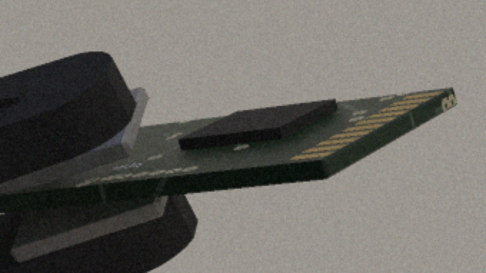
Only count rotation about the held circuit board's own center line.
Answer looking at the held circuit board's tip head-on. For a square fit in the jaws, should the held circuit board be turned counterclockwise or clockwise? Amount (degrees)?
counterclockwise, 17°

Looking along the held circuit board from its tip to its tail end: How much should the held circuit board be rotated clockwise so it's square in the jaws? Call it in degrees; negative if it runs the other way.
-17

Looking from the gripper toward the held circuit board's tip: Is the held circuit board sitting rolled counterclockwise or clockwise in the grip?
counterclockwise
